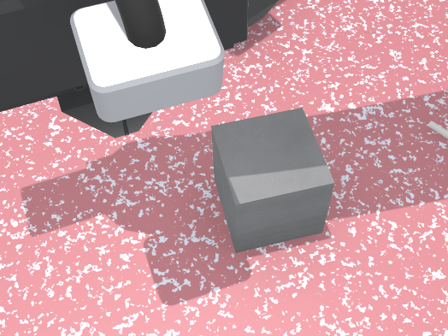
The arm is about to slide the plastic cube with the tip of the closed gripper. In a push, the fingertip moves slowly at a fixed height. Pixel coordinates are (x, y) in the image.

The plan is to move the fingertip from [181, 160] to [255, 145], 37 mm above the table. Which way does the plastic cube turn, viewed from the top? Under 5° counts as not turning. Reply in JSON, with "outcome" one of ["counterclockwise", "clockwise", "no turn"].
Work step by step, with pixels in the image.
In the image, it goes mostly right.
The center of mass is at [268, 180]. Projected to the push's height, it's at [269, 169].
The push's line passes above the center of mass.
Pushing right, above the center of mass, turns it clockwise.
Answer: {"outcome": "clockwise"}
